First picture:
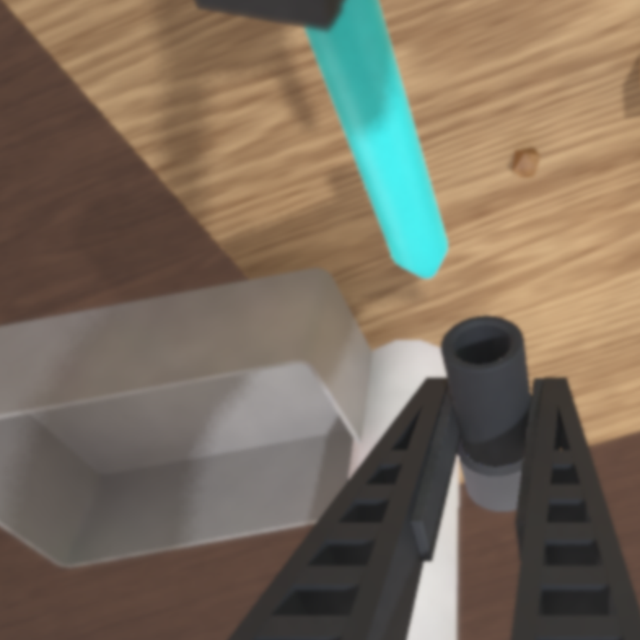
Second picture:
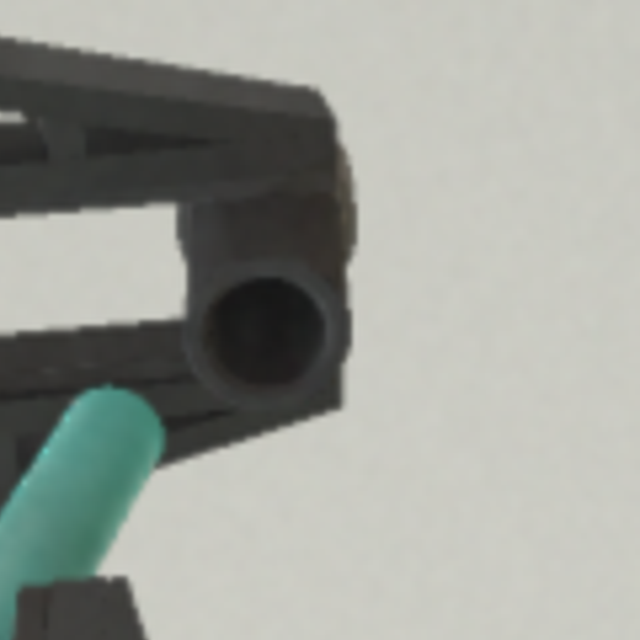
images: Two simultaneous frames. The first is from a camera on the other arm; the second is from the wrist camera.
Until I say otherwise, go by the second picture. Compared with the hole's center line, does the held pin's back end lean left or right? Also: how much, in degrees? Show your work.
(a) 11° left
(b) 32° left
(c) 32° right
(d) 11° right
Leading end at (127, 411)
30 mm back along its center line: (27, 580)
If it were straight, that would be at (106, 587)
The difference has a component of 80.0 px left
At about 14.64 px/mm, that's 80.0 / 14.64 = 5.5 mm
Its back end leans asin(5.5 / 30) = 11° that way, so its leading end points right
Answer: a

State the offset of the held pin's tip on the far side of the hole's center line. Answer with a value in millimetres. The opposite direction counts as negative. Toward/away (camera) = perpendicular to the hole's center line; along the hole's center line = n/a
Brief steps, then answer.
The second picture: leading end at (127, 411), hole at (267, 335)
The first picture: leading end at (427, 271), hole at (482, 341)
Let g be the gap along the axis, d the offset away from the second picture's camera, and s the offset to the right in the second picture
s ≈ -11.3 mm
In the second picture it looks 5.9 mm out along the axis: 0.37 g + 0.93 d + 0.07 s = 5.9
In the first picture it looks 11.2 mm out along the axis: 0.74 g - 0.22 d + 0.63 s = 11.2
Solving: g = 24.0 mm, d = -2.4 mm
Answer: -2.4

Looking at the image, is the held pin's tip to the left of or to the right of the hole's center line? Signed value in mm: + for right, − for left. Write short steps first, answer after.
Leading end at (127, 411), hole at (267, 335)
Gap along the axis ≈ 24.1 mm
Pushed straight in, it lands at (141, 302)
Its miss has a component of 128.3 px left
Scale that way ≈ 11.31 px/mm
Offset = 128.3 / 11.31 = 11.3 mm
Answer: -11.3
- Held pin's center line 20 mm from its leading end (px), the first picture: (390, 159)
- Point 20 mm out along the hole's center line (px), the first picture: (465, 249)
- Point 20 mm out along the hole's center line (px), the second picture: (268, 426)
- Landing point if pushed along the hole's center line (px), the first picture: (454, 385)

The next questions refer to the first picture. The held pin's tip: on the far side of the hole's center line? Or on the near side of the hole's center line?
Near side
